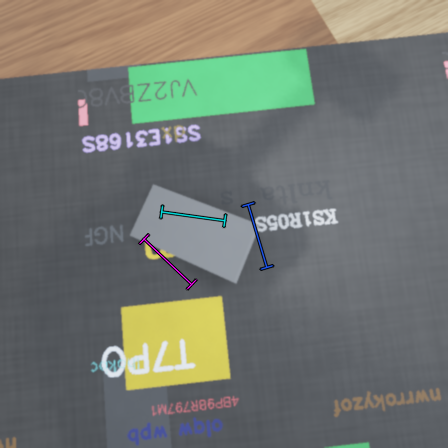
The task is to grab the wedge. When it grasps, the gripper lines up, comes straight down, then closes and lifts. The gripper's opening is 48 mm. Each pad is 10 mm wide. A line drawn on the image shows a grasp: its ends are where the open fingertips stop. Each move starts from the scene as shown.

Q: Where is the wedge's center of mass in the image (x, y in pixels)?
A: [206, 236]

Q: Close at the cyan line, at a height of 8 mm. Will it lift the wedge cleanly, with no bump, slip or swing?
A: No

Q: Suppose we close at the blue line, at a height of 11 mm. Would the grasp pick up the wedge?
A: No.
